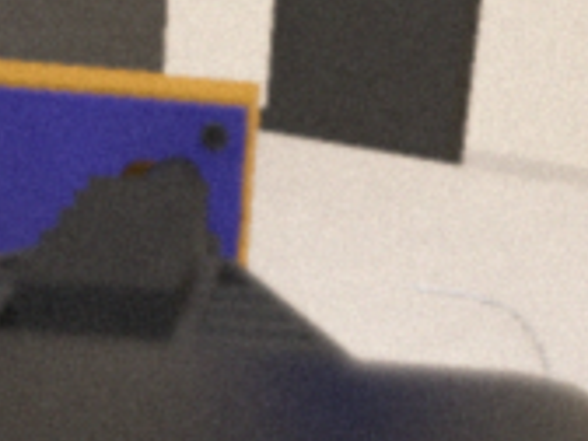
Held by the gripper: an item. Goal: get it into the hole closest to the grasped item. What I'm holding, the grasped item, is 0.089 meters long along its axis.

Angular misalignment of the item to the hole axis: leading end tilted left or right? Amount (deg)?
Left, 3.3°
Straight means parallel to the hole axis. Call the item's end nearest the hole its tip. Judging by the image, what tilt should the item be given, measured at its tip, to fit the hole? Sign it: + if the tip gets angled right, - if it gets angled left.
3.3°
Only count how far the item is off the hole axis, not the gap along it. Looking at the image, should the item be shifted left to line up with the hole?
Yes
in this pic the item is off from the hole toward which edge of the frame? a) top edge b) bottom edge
a
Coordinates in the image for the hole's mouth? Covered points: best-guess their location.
(144, 185)
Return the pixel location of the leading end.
(178, 178)
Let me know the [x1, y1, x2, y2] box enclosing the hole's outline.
[117, 158, 172, 211]
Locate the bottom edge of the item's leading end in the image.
(178, 200)
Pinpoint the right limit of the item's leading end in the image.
(201, 177)
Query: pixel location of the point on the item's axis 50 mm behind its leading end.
(144, 259)
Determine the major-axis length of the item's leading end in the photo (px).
46 px
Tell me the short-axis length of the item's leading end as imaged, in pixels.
44 px
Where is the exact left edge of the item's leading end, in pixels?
(155, 178)
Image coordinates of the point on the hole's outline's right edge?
(172, 185)
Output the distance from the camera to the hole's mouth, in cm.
17.6 cm
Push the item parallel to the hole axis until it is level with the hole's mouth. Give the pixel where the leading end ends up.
(178, 177)
